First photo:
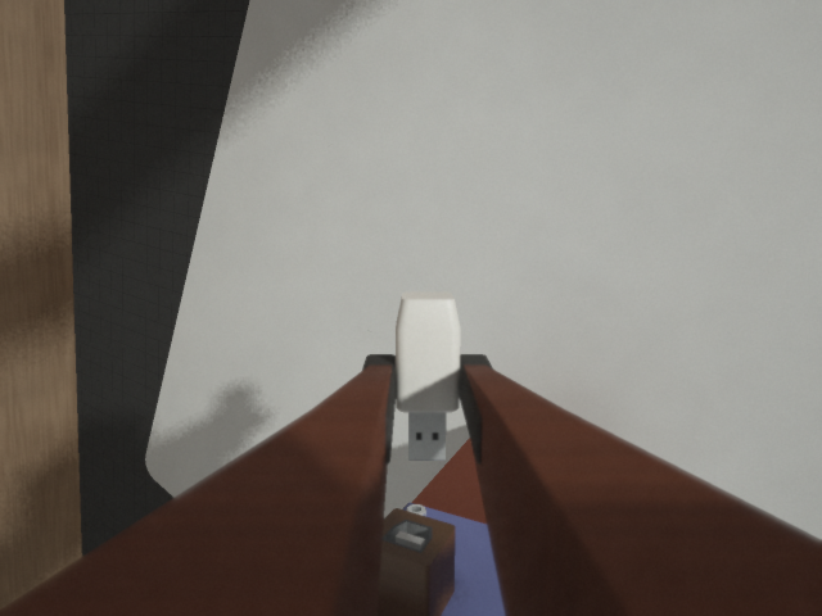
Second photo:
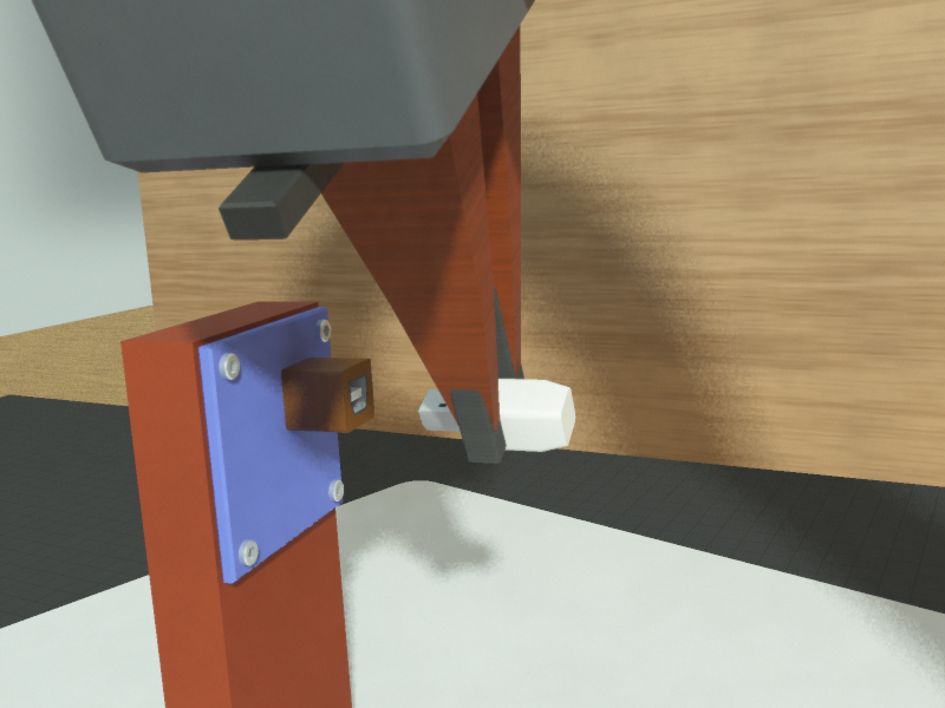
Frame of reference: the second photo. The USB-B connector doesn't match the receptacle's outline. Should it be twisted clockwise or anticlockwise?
clockwise
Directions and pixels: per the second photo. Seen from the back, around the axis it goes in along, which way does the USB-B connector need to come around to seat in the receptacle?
Clockwise
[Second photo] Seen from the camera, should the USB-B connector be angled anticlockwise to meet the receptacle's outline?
No
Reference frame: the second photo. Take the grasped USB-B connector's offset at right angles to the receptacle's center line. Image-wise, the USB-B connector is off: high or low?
Low
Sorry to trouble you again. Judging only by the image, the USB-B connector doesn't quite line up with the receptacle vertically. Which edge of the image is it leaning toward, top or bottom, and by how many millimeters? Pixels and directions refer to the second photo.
Bottom, 3 mm
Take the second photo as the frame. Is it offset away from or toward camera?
Toward
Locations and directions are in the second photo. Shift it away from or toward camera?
Away
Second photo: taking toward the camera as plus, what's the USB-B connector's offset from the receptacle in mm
+2 mm
